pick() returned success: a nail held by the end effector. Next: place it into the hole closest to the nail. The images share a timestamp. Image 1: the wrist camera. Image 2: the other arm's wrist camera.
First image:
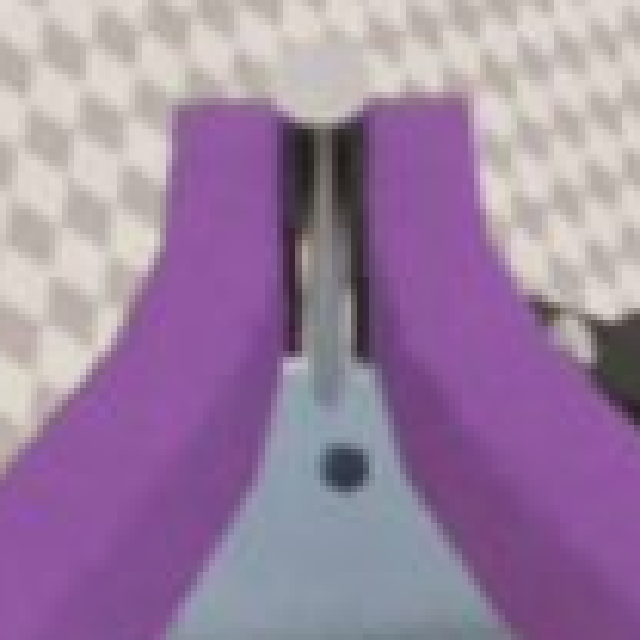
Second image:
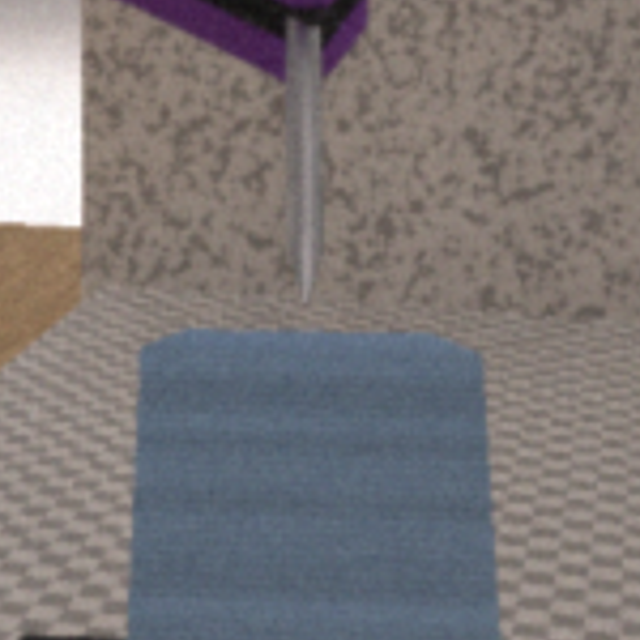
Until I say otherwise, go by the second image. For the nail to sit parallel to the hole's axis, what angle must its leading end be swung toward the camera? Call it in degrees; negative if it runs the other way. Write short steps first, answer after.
Leading end at [305, 304]
20 mm back along its center line: [303, 56]
If it were straight, that would be at [303, 56]
The difference has a component of 0.0 px toward the camera
At about 8.17 px/mm, that's 0.0 / 8.17 = 0.0 mm
Its tail end leans asin(0.0 / 20) = 0° that way
Answer: 0
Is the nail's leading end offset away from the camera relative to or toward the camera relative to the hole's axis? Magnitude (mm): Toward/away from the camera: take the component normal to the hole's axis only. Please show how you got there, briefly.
The second image: leading end at [305, 304], hole at [313, 423]
The first image: leading end at [329, 409], hole at [344, 466]
Let g be the gap along the axis, d the offset away from the second image's camera, and s the offset to the right in the second image
s ≈ -0.4 mm
In the second image it looks 7.8 mm out along the axis: 0.91 g - 0.41 d = 7.8
In the first image it looks -0.9 mm across the axis (right is positive): -1.0 d - 0.03 s = -0.9
Solving: g = 9.0 mm, d = 0.9 mm
Answer: 0.9 mm away
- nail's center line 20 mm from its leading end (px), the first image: [325, 244]
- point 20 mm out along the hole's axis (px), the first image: [342, 315]
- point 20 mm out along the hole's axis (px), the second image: [310, 155]
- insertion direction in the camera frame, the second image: [-0.07, 0.85, -0.53]
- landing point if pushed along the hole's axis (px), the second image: [306, 429]
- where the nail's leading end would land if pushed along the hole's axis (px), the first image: [330, 473]
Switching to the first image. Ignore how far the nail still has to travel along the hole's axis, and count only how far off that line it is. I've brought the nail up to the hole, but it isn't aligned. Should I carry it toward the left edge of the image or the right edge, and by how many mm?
The right edge, 0.9 mm
